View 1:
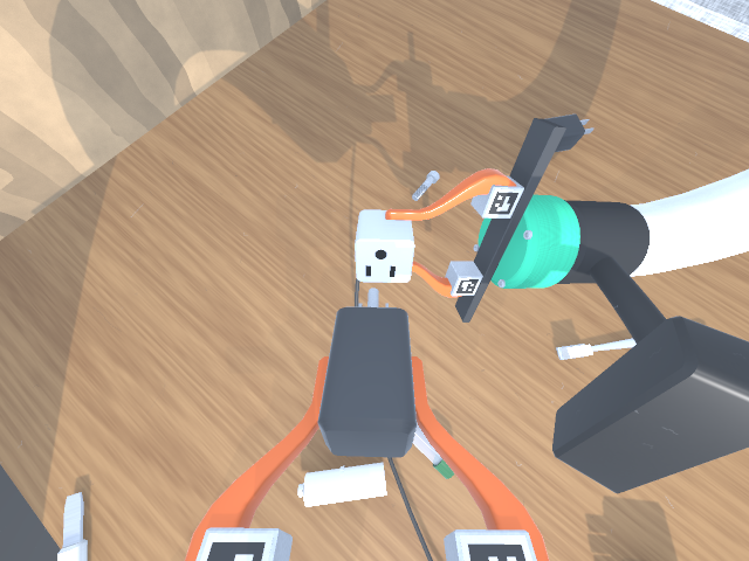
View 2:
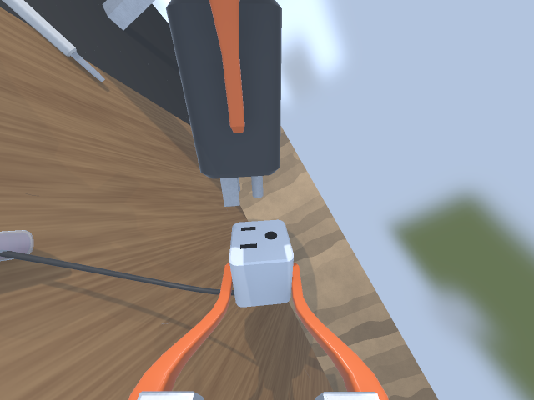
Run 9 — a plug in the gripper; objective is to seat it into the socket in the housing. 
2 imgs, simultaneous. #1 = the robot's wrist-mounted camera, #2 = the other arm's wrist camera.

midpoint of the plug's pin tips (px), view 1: x=373, y=299
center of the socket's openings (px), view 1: x=380, y=263
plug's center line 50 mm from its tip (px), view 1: x=369, y=406
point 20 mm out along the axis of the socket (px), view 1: x=380, y=290
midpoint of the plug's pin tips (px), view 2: x=244, y=197
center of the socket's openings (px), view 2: x=259, y=236
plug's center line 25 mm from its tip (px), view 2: x=239, y=140
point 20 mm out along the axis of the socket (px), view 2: x=257, y=201
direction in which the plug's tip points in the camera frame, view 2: [0.02, 0.86, 0.51]
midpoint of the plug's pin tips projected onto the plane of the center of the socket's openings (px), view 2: x=247, y=233
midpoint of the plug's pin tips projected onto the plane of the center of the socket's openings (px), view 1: x=375, y=271

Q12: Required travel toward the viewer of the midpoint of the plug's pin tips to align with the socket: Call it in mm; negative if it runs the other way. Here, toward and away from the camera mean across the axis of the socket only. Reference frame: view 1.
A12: 5.5

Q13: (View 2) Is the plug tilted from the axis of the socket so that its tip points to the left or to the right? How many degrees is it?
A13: right, 1 degree
